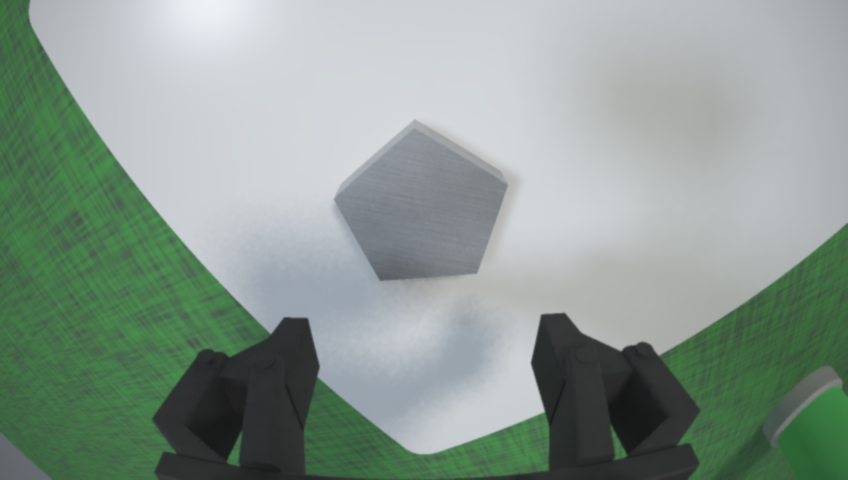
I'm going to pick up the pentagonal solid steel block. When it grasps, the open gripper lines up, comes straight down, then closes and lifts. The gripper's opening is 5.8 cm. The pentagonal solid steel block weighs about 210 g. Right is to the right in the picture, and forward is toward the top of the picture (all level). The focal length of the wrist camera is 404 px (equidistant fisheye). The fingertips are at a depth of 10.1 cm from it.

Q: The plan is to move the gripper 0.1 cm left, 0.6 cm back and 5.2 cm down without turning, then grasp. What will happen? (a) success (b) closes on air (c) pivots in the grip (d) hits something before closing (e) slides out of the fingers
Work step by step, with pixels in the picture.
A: Open fingertips: (342, 259) and (497, 257)
Their height above the table: 0.4 cm
Way in: clear.
The fingers overlap it by 0.9 cm from their tips.
Width at the pads: 4.0 cm
Once gripped, the pads press on it about 20° from head-on.
Weight: about 210 g
Center of mass: (422, 208), 2.0 cm horizontally from the middle of where it's gripped
The pads can hold that.
Answer: a

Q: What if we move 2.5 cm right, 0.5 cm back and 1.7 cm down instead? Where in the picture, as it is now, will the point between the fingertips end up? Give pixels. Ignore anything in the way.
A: (508, 315)

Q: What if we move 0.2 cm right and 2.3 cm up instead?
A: (437, 416)

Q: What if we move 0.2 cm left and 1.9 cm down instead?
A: (418, 299)

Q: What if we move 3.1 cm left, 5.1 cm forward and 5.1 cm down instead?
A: (325, 105)
